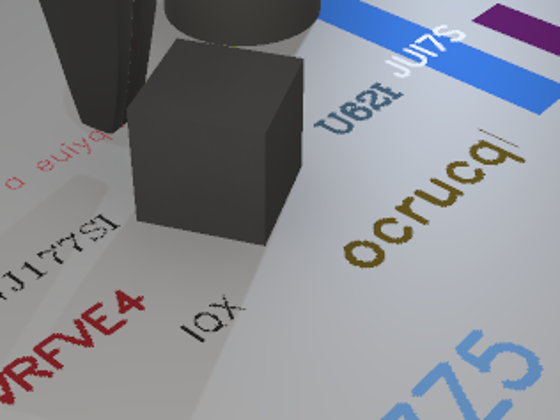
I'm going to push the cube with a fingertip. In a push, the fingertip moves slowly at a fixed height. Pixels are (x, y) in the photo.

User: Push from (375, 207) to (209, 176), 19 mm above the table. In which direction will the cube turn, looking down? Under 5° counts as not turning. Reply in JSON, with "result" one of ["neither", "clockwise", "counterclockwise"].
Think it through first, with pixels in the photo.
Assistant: In the photo, it goes mostly left.
The center of mass is at (220, 140). Projected to the push's height, it's at (220, 145).
The push's line passes below the center of mass.
Pushing left, below the center of mass, turns it clockwise.
Answer: {"result": "clockwise"}
